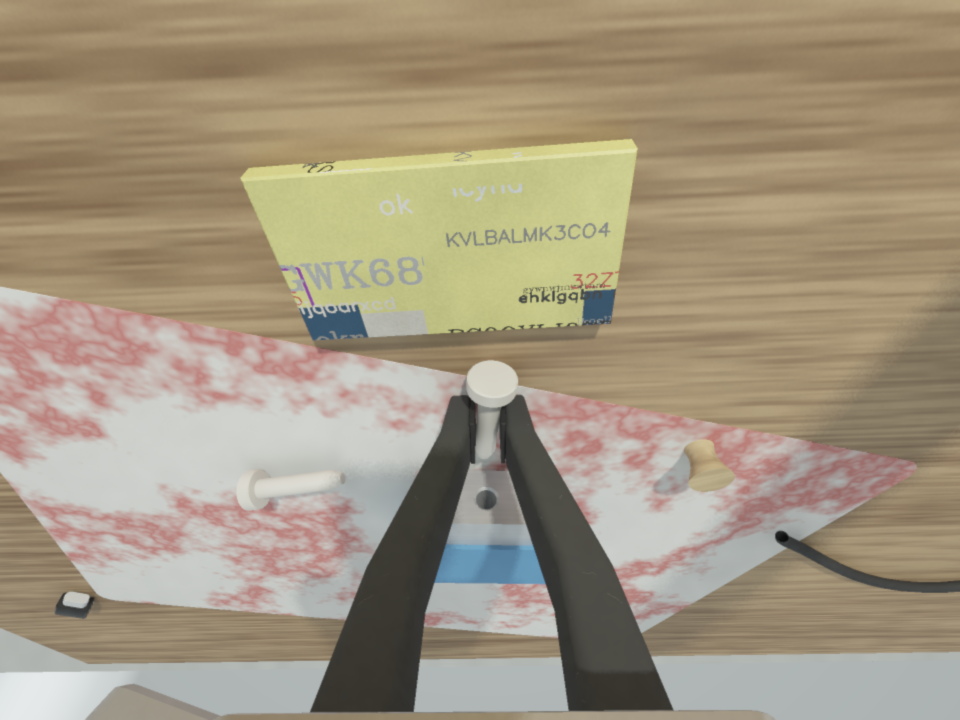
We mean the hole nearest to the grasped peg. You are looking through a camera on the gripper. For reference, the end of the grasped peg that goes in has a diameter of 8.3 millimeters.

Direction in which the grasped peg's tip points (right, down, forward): [-0.06, 0.72, 0.69]
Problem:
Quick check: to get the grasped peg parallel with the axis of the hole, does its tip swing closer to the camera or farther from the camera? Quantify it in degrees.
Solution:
0°
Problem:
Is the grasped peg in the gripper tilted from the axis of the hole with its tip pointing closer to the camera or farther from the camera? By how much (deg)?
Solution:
0°
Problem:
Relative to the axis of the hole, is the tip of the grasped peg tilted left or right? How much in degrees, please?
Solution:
1° left
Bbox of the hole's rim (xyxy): [475, 488, 496, 508]
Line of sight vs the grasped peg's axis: 34°
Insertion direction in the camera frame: [-0.04, 0.72, 0.70]
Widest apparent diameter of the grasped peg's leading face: 12 px
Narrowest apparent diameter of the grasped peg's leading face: 10 px
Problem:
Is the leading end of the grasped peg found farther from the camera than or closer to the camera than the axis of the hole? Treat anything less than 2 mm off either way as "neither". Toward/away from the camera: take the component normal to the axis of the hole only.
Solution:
Farther
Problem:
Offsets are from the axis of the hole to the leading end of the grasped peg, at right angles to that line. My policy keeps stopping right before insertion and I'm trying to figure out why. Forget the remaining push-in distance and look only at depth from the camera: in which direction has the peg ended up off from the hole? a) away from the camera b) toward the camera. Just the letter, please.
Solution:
a
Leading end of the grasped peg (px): (484, 454)
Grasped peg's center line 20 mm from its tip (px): (487, 423)
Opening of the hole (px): (486, 498)
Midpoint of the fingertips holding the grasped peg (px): (487, 414)
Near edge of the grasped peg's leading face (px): (483, 459)
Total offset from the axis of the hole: 0.0069 m
